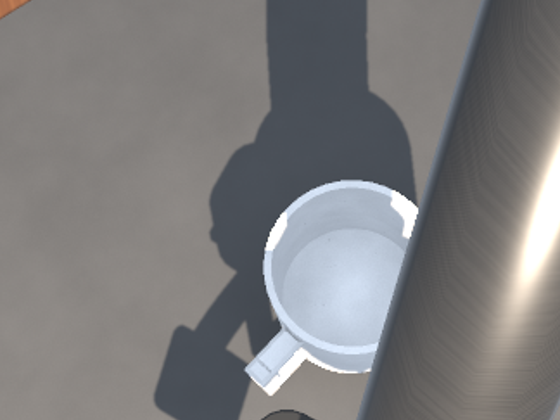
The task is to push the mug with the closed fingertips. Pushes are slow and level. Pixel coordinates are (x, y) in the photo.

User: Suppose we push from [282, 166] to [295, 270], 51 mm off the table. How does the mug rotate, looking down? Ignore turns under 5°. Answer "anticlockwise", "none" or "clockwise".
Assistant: anticlockwise
